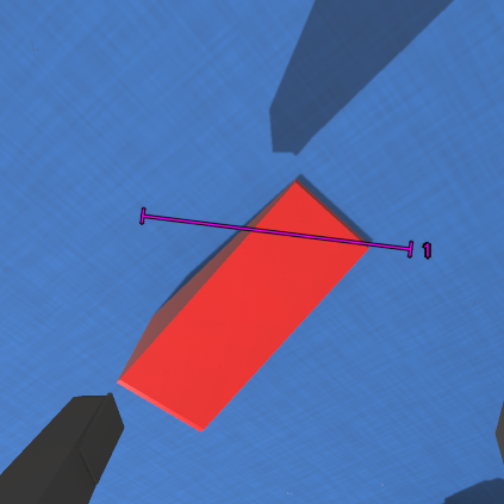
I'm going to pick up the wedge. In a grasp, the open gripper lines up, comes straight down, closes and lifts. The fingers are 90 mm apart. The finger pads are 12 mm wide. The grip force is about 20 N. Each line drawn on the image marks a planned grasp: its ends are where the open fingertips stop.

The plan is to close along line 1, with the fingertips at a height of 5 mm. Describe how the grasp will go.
It slips out of the fingers as they lift.
